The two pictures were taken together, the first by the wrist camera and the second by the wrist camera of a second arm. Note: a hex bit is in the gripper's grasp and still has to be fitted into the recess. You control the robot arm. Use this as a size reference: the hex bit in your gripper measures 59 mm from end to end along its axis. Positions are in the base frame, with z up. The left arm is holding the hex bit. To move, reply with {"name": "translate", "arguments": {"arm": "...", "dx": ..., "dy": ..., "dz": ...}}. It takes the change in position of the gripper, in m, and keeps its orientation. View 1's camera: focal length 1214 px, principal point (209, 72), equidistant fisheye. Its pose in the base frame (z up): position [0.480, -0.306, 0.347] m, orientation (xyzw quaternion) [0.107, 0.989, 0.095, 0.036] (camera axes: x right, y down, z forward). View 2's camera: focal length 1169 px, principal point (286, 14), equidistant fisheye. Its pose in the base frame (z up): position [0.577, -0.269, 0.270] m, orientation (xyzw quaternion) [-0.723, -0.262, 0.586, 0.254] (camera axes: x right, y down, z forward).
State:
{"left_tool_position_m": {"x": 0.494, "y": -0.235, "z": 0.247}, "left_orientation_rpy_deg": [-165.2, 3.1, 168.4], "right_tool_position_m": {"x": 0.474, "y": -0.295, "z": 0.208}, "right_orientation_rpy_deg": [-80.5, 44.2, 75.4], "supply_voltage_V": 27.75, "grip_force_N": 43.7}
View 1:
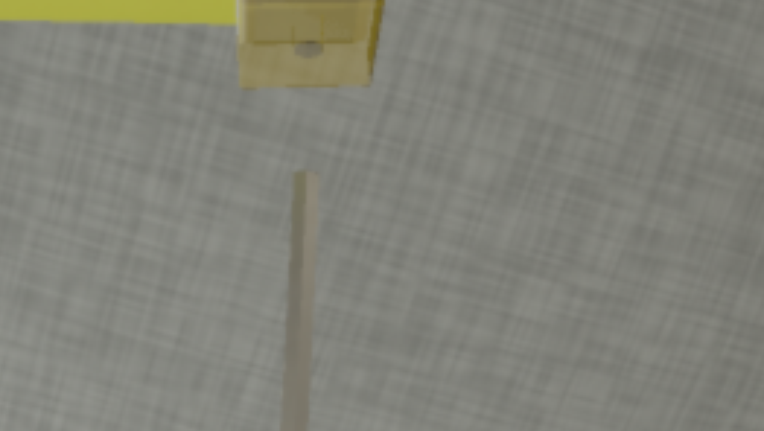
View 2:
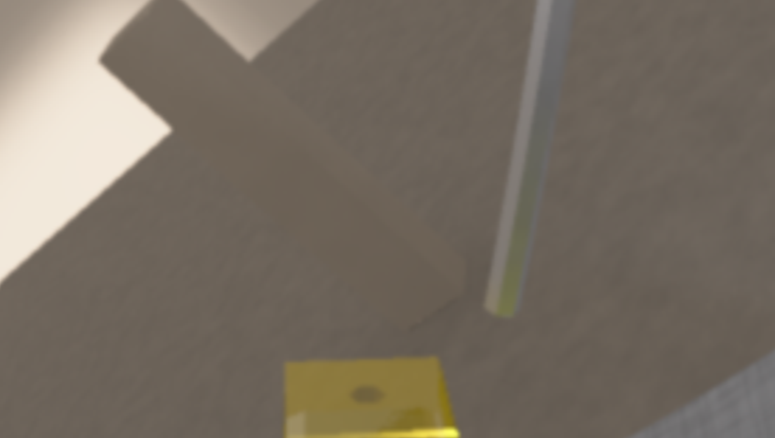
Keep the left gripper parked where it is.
{"name": "translate", "arguments": {"arm": "left", "dx": 0.000, "dy": 0.000, "dz": 0.000}}

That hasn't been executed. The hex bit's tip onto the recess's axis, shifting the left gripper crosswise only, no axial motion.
{"name": "translate", "arguments": {"arm": "left", "dx": -0.002, "dy": -0.008, "dz": 0.008}}
